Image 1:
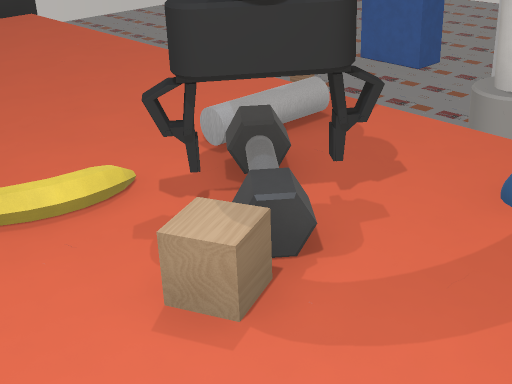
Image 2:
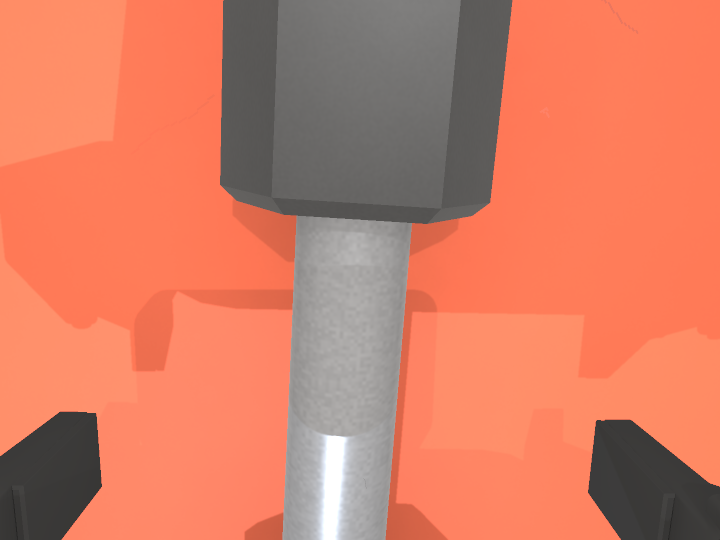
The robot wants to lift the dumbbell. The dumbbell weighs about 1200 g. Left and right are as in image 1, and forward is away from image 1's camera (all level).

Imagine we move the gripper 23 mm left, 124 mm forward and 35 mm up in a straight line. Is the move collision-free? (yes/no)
yes
